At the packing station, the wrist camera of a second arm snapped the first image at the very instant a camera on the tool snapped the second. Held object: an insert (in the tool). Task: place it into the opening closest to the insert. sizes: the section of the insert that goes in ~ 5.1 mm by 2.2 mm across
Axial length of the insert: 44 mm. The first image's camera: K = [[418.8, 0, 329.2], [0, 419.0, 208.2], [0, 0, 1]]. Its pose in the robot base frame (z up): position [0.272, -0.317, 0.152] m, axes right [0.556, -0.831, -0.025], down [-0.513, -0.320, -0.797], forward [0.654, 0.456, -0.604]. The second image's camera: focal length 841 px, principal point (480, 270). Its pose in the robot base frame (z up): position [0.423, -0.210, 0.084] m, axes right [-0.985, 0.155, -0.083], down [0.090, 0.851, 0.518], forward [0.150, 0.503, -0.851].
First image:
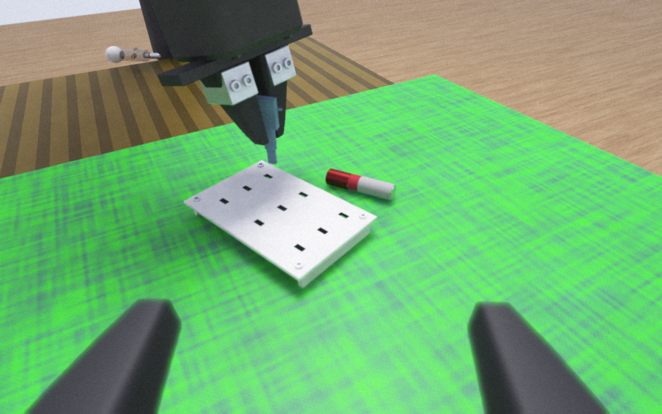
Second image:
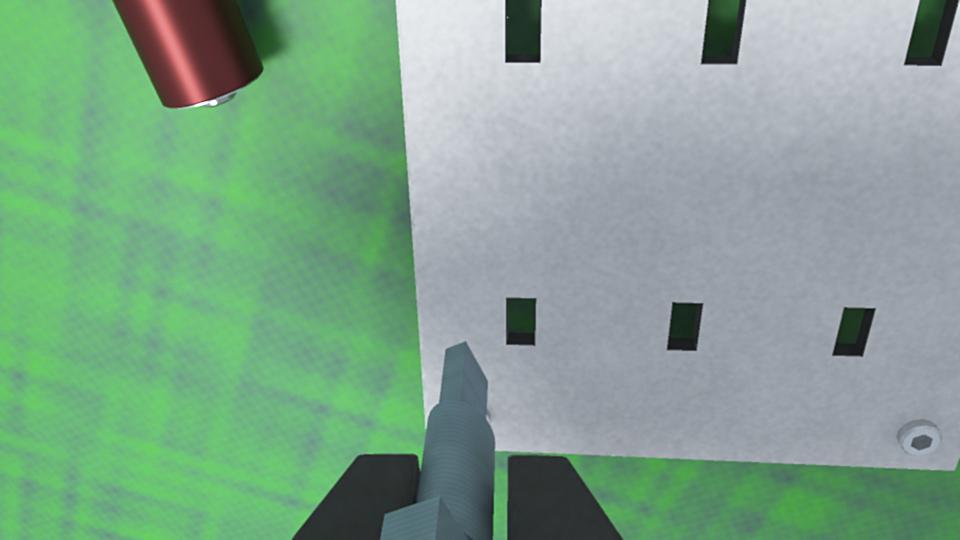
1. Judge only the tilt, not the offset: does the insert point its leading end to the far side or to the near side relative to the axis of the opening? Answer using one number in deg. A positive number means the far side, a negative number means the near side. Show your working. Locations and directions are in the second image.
If it were straight, the insert would be seen about 38° from end-on
It's seen about 34° from end-on
Its back end leans 38 - 34 = 4° to the near side, so its leading end points to the far side
Answer: 4

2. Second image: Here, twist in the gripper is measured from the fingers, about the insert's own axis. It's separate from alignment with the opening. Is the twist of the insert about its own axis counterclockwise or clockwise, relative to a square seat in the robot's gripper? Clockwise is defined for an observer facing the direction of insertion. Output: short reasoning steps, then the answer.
Across its leading end, its midline runs from (457, 367) to (477, 360)
Square in the fingers, that would run from (456, 363) to (478, 363)
So it's rolled about 24° counterclockwise
Answer: counterclockwise

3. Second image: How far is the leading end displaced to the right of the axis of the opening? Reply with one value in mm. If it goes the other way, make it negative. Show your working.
Leading end at (467, 363), opening at (520, 321)
Gap along the axis ≈ 7.4 mm
Pushed straight in, it lands at (473, 320)
Its miss has a component of 47.0 px left
Scale that way ≈ 9.51 px/mm
Offset = 47.0 / 9.51 = 4.9 mm
Answer: -4.9

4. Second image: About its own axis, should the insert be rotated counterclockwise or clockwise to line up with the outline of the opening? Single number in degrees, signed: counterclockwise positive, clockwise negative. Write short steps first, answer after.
Across its leading end, its midline runs from (457, 367) to (477, 360)
Matched to the opening, that would run from (456, 363) to (478, 363)
So it's rolled about 24° counterclockwise
Answer: -24

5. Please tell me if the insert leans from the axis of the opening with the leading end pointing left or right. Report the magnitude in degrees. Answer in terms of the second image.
left, 3°

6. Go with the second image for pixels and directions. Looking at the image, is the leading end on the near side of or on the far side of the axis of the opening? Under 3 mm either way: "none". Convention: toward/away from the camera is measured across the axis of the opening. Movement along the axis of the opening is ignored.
none
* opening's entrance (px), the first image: (268, 176)
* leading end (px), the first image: (272, 162)
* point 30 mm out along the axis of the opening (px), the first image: (262, 132)
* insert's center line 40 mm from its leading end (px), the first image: (265, 103)
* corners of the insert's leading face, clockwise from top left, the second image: (445, 347), (465, 339), (488, 379), (468, 387)
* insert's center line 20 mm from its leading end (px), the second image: (455, 510)
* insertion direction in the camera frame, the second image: [0.08, -0.52, 0.85]
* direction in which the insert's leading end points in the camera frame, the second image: [0.03, -0.47, 0.88]
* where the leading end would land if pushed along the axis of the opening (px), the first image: (274, 173)
